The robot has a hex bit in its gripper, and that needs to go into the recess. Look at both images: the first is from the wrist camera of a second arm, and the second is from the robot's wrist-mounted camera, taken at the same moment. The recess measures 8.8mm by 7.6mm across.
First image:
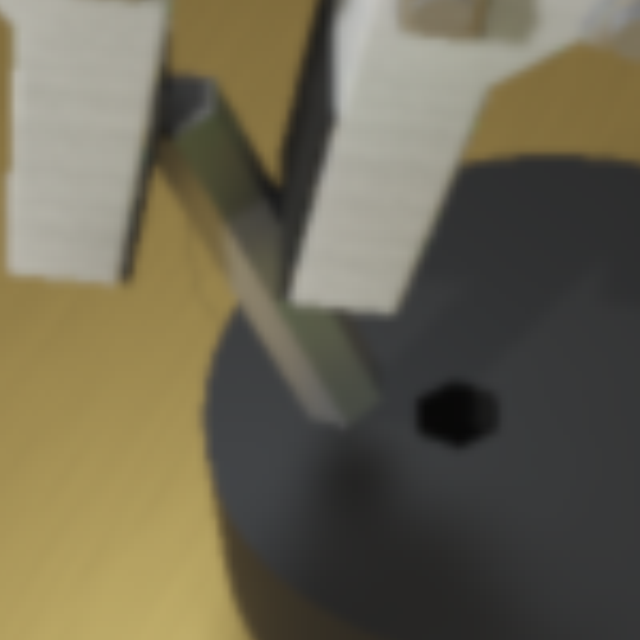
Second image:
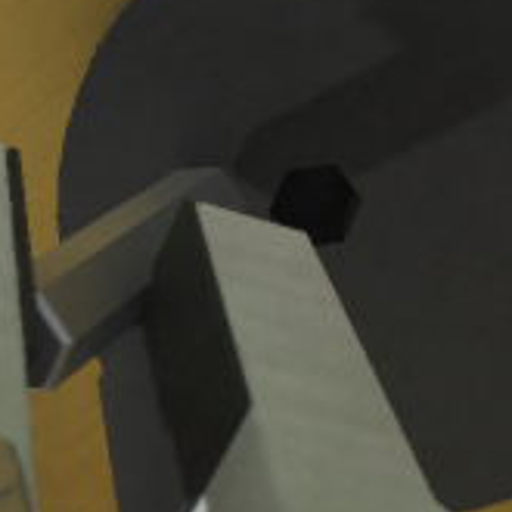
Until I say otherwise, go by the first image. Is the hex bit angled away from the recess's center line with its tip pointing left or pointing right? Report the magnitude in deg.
Right, 17°
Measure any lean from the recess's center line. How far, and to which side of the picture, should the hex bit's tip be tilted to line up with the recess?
17° to the left
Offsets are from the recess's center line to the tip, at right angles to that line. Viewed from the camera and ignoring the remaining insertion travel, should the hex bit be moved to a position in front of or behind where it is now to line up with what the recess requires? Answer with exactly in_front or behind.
behind
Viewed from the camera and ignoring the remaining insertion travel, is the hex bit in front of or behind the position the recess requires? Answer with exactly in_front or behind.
in_front
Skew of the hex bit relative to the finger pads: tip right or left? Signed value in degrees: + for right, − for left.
31
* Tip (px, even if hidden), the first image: (348, 395)
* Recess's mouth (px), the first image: (457, 414)
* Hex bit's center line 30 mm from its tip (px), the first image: (219, 179)
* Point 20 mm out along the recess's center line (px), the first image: (446, 264)
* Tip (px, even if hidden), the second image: (205, 206)
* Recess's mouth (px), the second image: (315, 206)
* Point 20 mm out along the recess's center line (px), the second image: (322, 292)
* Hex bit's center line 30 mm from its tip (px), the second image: (72, 302)
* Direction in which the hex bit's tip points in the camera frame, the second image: [0.47, -0.15, 0.87]
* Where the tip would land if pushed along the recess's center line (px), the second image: (208, 185)
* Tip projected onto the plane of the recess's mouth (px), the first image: (352, 435)
